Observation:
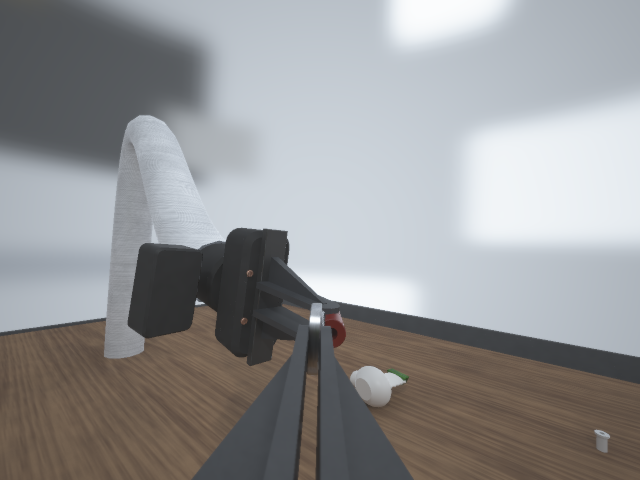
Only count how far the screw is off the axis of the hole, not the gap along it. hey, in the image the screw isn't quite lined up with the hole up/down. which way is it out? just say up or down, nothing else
up

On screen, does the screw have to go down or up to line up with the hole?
Down

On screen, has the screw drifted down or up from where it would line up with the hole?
Up

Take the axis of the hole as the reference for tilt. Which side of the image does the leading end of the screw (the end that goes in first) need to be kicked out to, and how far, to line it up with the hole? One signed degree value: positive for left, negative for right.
3°

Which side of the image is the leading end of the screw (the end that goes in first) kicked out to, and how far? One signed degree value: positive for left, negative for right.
-3°

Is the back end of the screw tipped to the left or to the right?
left

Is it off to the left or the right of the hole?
left
